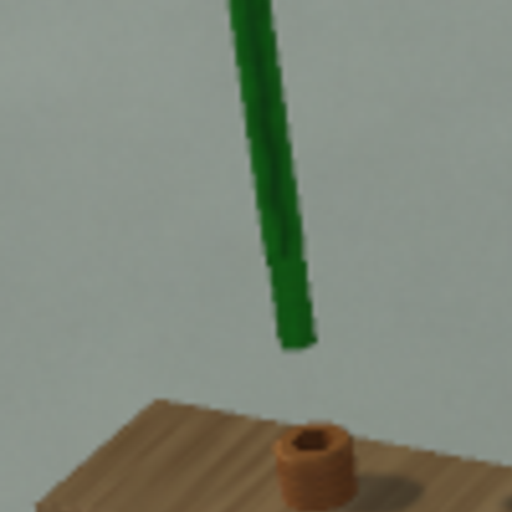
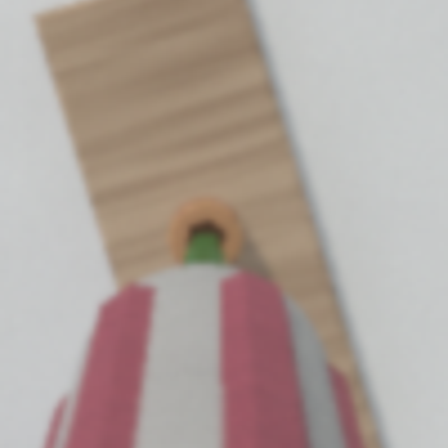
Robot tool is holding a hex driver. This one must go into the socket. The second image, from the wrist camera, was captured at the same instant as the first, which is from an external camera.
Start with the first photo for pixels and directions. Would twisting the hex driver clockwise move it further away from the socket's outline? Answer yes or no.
Yes
